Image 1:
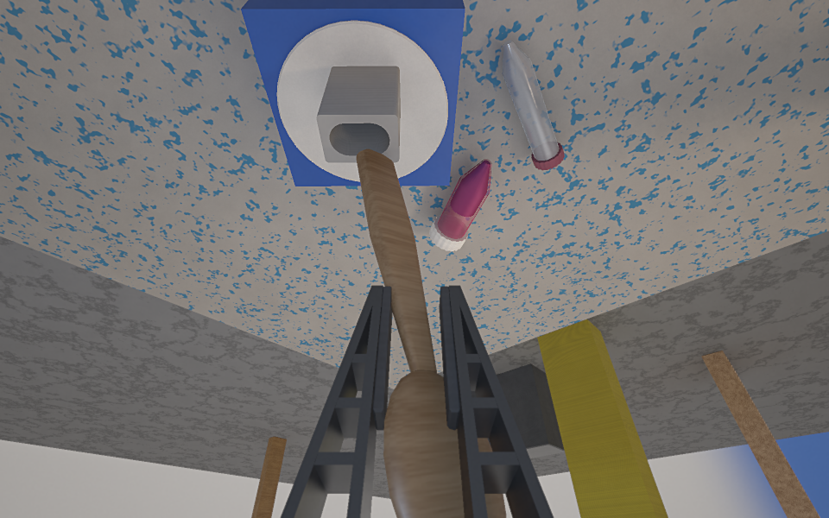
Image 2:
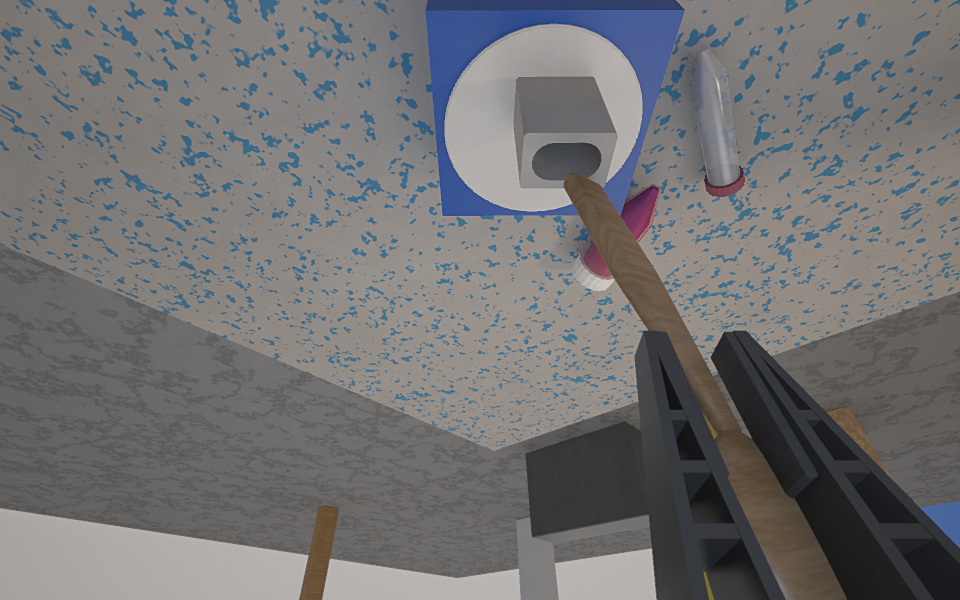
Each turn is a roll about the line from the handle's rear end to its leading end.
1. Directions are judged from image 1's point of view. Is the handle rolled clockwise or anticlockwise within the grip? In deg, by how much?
clockwise, 32°
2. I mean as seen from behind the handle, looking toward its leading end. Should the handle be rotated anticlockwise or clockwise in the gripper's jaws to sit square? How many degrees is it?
anticlockwise, 32°
